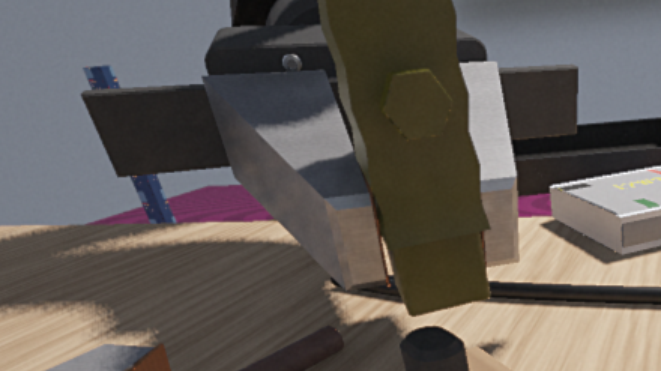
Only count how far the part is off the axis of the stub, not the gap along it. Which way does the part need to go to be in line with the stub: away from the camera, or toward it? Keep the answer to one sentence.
It needs to go away from the camera.
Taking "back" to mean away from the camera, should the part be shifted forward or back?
back
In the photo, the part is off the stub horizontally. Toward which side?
The right side
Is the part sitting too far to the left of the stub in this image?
No
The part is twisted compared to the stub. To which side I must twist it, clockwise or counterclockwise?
Counterclockwise
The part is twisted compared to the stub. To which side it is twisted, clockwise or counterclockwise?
Clockwise
